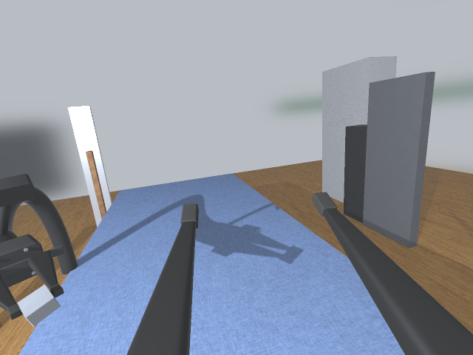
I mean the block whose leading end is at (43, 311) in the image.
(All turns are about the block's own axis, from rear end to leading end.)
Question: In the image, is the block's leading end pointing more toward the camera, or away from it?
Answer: toward

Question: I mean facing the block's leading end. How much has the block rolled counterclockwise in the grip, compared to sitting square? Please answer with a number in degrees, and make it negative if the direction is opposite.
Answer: 14
